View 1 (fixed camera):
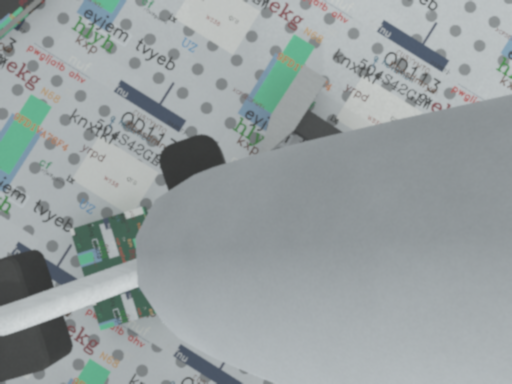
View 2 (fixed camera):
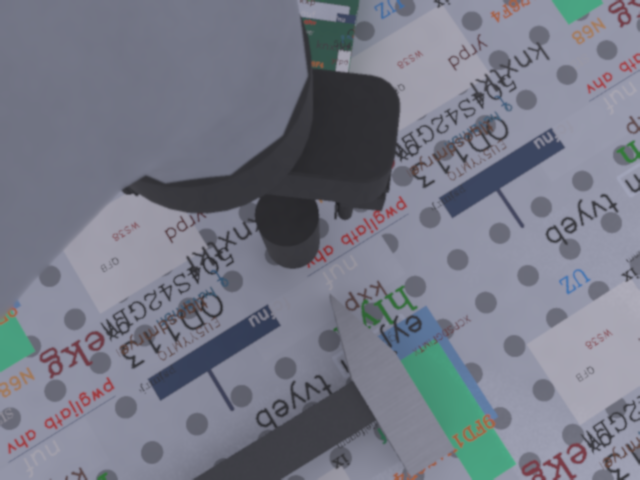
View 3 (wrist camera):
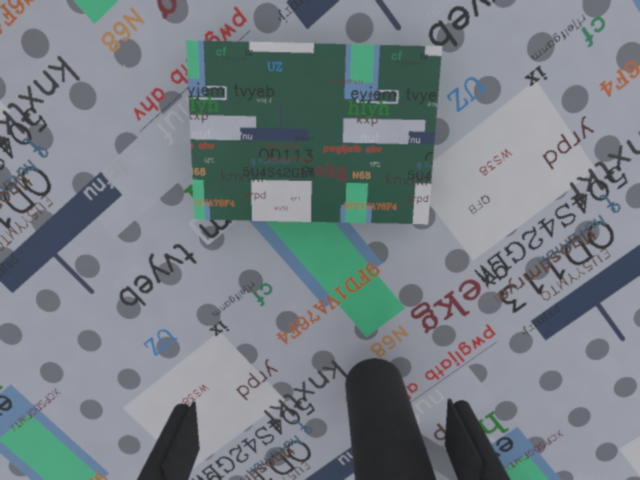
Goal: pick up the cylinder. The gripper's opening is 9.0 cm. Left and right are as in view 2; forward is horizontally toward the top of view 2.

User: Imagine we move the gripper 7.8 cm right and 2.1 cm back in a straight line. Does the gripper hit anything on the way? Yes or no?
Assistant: Yes
